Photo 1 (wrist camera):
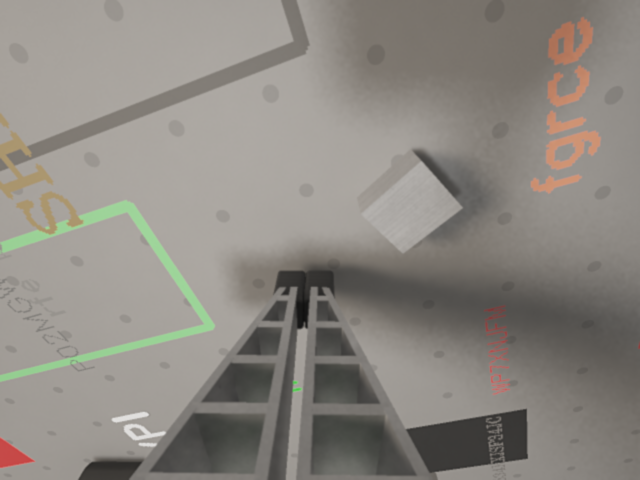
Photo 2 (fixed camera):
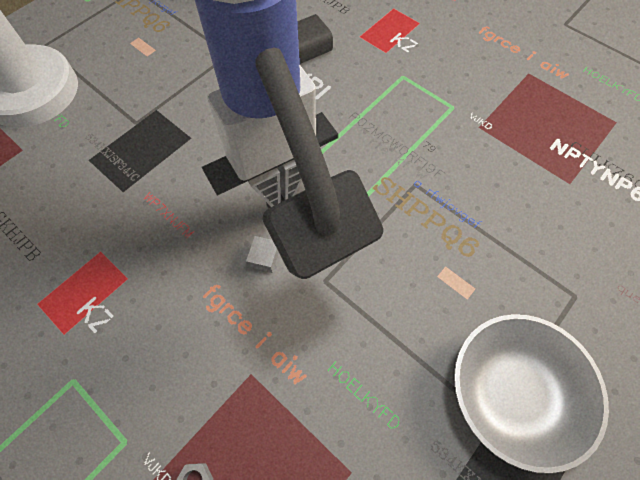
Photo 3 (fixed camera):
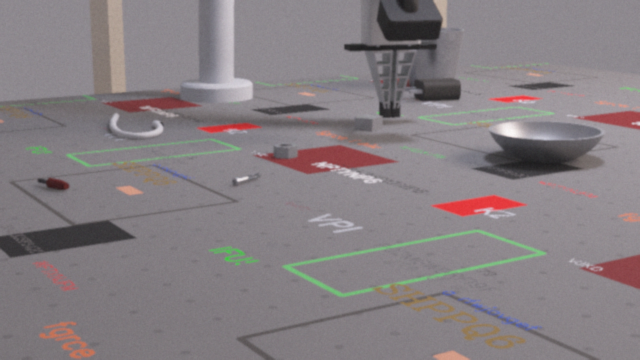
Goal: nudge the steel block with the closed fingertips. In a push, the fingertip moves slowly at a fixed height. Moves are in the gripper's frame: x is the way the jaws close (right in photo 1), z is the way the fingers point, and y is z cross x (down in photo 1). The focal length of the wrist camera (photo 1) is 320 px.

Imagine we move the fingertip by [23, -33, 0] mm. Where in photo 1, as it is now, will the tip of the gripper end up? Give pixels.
[377, 202]

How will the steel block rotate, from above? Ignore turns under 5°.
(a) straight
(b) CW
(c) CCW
b
